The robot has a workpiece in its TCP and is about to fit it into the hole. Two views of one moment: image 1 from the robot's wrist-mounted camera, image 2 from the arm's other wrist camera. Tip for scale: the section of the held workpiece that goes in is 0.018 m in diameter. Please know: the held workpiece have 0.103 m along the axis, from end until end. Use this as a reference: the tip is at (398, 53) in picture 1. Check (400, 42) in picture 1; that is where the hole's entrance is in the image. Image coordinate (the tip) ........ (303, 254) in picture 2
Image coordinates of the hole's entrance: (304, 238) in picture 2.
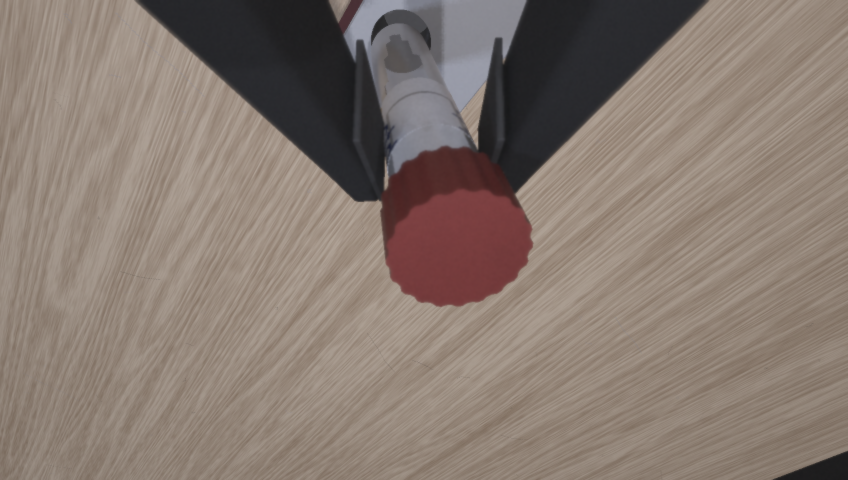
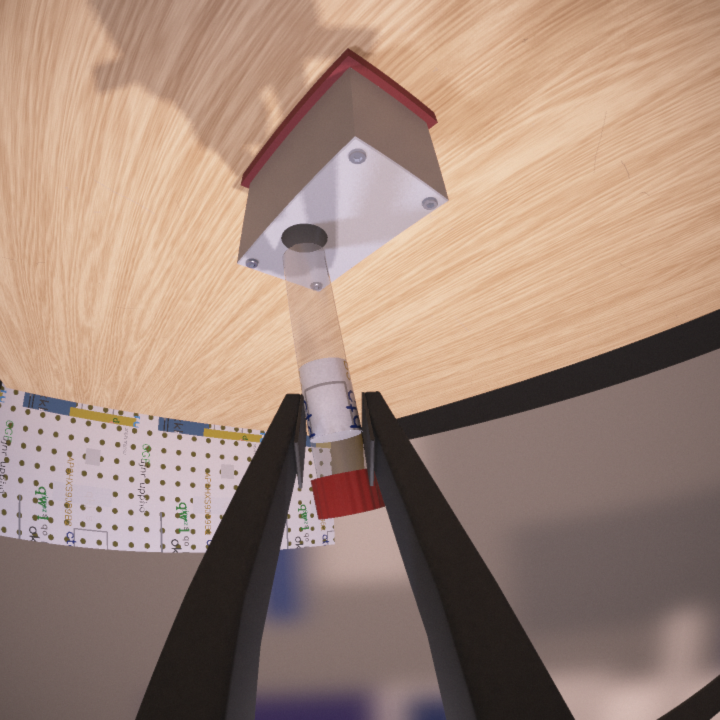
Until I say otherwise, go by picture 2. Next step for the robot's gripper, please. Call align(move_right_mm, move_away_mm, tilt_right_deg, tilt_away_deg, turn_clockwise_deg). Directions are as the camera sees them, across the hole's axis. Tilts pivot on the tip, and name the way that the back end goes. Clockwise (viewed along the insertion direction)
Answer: align(0.1, -1.0, -9, 1, 0)
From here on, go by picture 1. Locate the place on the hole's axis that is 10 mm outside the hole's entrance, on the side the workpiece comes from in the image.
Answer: (399, 51)
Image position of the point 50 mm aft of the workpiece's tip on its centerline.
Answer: (417, 115)
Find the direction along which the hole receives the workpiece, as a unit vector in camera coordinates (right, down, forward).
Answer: [0.03, -0.63, 0.78]
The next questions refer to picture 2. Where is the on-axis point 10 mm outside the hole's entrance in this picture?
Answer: (303, 257)
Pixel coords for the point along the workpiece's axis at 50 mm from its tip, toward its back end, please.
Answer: (322, 365)
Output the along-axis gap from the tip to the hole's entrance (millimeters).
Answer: 8 mm
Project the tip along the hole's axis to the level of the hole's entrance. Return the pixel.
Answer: (304, 240)
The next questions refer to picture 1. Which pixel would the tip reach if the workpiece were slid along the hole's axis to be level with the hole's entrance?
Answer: (400, 45)
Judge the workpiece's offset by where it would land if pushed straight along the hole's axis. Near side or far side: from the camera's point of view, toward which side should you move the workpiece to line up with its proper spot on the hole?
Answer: Near side
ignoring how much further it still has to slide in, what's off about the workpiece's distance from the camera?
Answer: it's too far
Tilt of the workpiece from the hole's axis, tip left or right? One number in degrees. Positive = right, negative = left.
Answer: -8
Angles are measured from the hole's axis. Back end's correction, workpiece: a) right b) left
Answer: b
